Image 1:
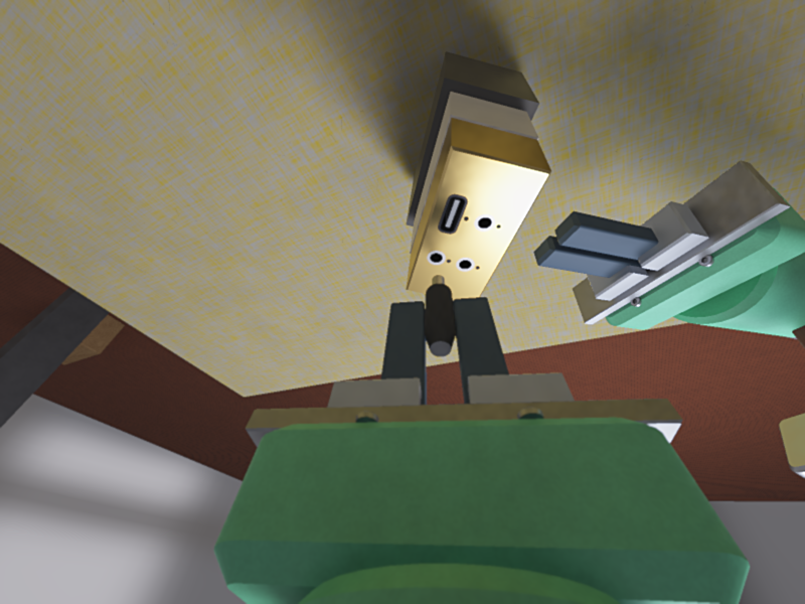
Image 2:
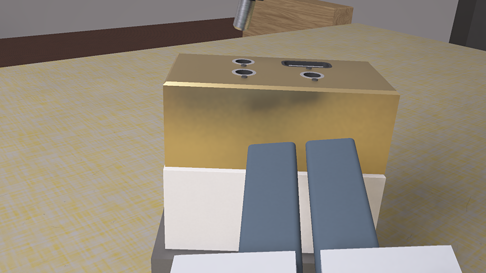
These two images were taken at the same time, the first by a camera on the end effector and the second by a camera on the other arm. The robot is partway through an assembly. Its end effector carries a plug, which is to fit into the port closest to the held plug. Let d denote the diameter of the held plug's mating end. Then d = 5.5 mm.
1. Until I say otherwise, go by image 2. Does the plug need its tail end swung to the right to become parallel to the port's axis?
no

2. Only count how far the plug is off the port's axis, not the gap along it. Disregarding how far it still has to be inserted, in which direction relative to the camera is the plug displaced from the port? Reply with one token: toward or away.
toward

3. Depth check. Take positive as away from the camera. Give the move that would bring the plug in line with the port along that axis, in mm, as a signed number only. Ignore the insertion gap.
+1.7
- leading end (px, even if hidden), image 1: (438, 279)
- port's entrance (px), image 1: (436, 257)
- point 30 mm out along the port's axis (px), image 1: (433, 309)
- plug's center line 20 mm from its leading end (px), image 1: (439, 308)
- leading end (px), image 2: (240, 29)
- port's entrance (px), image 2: (243, 61)
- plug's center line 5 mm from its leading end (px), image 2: (244, 14)
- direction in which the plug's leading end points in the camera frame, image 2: [-0.25, 0.89, 0.38]
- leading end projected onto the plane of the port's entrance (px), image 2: (238, 62)
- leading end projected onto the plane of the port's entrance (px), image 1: (438, 261)

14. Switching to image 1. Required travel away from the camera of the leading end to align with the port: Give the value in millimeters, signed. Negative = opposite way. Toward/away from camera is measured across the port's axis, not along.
-2.0

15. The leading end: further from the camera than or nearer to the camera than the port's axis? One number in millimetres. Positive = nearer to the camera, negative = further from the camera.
-2.0

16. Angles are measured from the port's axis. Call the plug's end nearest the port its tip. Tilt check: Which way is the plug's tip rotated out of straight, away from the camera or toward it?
The tip is rotated 11.4° away from the camera.

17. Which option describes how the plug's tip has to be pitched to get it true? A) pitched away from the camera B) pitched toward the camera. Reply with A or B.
B
